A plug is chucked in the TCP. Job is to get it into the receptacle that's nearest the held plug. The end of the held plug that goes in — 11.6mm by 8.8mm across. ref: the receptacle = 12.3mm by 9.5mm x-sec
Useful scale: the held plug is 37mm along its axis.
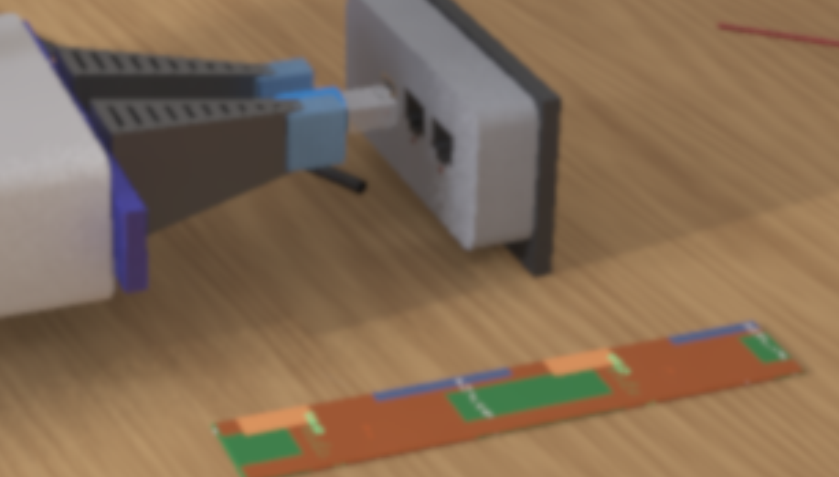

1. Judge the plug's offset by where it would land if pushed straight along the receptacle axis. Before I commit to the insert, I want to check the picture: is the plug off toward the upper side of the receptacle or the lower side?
It's off toward the upper side in the picture.
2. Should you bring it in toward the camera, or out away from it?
Out away from it
